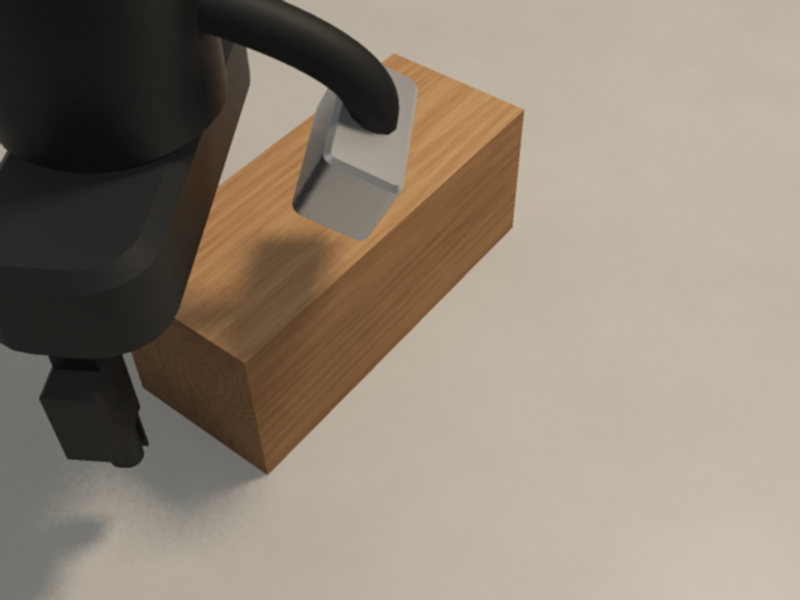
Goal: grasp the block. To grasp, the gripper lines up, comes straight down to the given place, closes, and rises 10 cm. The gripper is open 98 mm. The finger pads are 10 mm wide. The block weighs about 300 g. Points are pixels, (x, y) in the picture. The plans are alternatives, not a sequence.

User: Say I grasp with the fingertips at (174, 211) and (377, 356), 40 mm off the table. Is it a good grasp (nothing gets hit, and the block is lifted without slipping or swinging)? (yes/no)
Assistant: yes

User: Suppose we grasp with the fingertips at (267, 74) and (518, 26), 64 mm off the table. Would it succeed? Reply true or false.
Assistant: false

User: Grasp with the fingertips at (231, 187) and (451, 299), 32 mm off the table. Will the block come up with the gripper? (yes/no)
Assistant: yes

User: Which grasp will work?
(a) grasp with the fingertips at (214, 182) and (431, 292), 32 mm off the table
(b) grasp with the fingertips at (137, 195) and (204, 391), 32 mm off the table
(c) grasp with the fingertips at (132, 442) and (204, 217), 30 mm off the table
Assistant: (a)

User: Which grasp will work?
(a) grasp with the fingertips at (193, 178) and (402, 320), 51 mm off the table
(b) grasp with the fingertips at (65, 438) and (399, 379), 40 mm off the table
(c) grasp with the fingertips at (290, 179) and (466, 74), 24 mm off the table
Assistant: (a)

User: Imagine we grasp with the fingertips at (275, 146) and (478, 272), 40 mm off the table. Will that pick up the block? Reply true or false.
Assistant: true

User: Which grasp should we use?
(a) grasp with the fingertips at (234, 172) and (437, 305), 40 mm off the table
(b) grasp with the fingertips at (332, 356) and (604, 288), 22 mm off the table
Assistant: (a)
